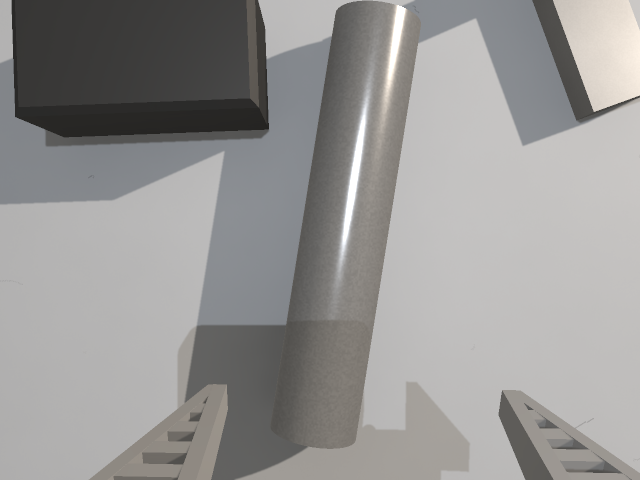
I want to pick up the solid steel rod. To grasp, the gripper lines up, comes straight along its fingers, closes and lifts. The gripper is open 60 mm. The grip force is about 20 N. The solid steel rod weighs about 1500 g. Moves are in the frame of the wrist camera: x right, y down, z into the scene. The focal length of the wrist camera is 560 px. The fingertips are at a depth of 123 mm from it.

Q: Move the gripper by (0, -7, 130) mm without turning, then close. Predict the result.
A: It swings in the fingers, since they grip too far from its center of mass.

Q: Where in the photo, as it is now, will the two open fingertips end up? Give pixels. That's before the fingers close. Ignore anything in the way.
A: (274, 301) and (407, 304)

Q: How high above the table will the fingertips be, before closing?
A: 8 mm

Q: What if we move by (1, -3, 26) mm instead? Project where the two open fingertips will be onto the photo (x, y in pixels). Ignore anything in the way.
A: (248, 357) and (474, 361)

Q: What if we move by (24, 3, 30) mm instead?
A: (333, 375) and (553, 380)

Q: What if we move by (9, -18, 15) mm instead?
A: (274, 308) and (517, 313)

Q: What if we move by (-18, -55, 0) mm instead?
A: (145, 144) and (418, 150)
